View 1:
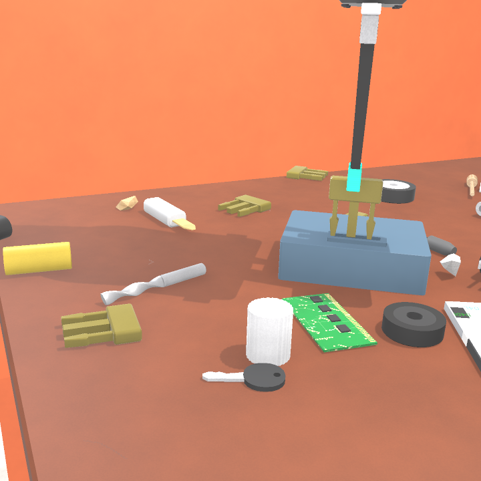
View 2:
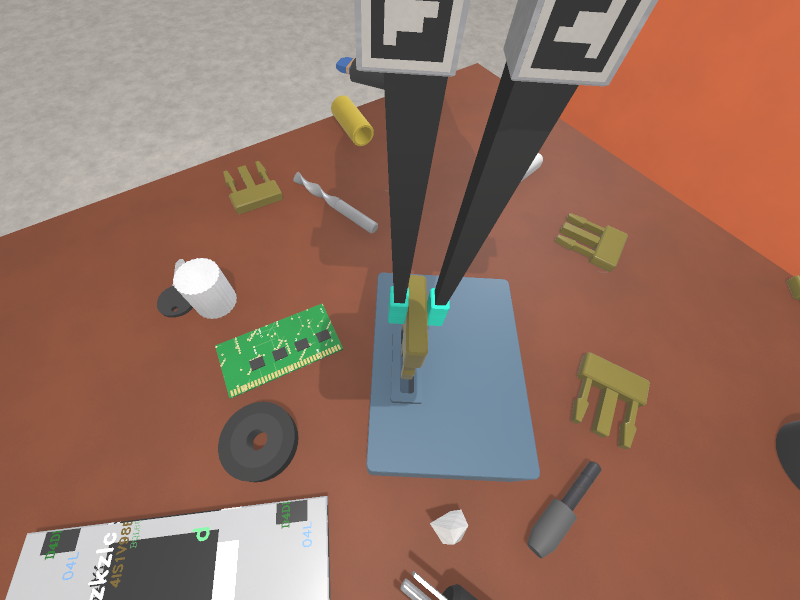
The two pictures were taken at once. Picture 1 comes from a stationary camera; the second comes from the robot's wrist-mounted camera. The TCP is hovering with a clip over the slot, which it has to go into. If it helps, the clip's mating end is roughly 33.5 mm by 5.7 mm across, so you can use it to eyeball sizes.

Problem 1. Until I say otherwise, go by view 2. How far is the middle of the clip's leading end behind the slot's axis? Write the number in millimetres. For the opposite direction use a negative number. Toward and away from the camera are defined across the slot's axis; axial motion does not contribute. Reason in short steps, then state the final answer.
View 2: bottom at [406, 351], slot at [407, 359]
View 1: bottom at [350, 236], slot at [357, 236]
Let g be the gap along the axis, d the offset away from view 2's camera, and s the offset to the right in view 2
s ≈ -1.4 mm
In view 2 it looks 4.1 mm out along the axis: 0.35 g + 0.94 d + 0.01 s = 4.1
In view 1 it looks 0.0 mm out along the axis: 0.94 g + 0.08 d + 0.33 s = 0.0
Solving: g = 0.1 mm, d = 4.3 mm
So: 4.3

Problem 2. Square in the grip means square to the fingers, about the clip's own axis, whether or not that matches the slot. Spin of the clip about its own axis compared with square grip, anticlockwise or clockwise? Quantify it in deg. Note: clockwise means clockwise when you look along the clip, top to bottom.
0°
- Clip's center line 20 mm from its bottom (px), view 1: [353, 210]
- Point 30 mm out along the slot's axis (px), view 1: [361, 198]
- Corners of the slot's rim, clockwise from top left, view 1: [333, 233], [380, 237], [380, 240], [333, 236]
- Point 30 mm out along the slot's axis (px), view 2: [413, 336]
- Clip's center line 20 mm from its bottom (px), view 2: [410, 335]
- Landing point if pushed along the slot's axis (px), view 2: [406, 351]
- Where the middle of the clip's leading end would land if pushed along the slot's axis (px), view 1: [350, 236]
